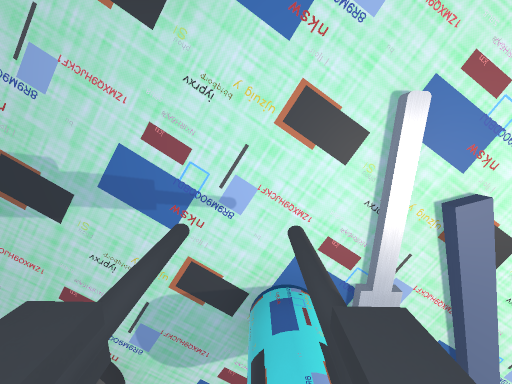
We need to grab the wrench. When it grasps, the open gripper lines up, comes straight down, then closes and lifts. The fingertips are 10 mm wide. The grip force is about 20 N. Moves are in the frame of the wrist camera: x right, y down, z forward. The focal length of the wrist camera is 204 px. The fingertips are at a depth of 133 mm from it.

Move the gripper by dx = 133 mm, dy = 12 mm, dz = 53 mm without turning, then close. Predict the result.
It's held firmly, and lifts cleanly.
